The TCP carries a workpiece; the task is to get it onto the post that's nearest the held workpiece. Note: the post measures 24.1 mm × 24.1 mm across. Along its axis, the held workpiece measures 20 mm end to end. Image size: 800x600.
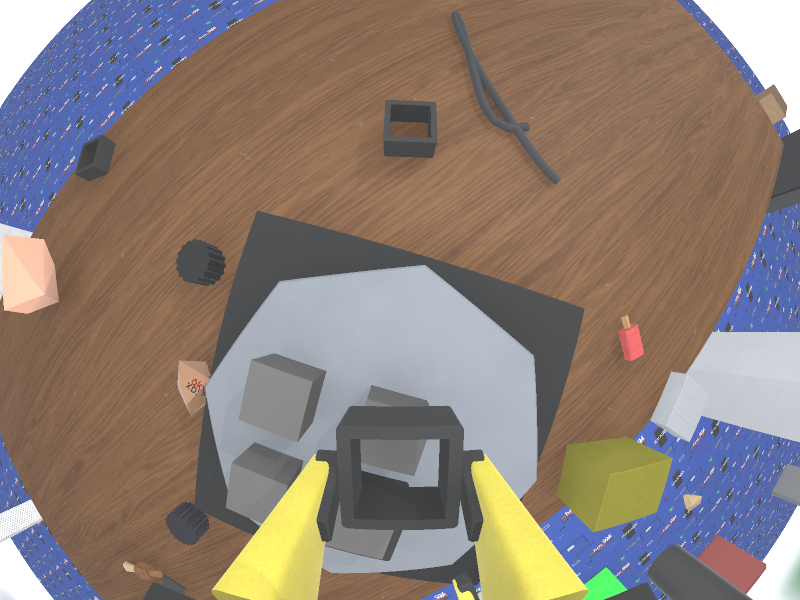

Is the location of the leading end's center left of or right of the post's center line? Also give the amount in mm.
2.8 mm right
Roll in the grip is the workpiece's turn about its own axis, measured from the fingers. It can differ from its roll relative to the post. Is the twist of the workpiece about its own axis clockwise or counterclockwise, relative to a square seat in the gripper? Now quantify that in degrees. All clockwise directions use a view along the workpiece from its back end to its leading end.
0 degrees
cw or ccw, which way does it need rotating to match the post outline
cw
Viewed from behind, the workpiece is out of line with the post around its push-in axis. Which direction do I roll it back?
Clockwise
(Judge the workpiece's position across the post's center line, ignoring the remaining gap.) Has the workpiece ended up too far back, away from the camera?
Yes
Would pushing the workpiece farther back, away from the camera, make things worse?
Yes
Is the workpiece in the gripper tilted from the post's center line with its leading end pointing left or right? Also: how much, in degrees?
1 degree right
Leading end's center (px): (400, 453)
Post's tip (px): (391, 439)
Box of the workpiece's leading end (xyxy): [347, 405, 452, 494]
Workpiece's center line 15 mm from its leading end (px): (400, 474)
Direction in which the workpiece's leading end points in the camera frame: [0.00, 0.07, 1.00]
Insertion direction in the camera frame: [-0.02, 0.06, 1.00]
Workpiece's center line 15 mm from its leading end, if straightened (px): (401, 474)
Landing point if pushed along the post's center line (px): (399, 442)
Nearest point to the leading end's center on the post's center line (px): (391, 450)
